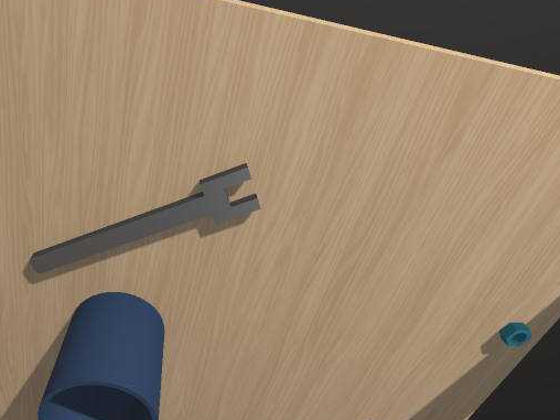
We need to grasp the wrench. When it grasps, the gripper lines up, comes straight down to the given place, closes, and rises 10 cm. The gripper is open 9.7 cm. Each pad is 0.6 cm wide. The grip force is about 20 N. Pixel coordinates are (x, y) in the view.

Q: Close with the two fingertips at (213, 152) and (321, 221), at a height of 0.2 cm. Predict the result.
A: A finger catches its edge, and pushes it aside.
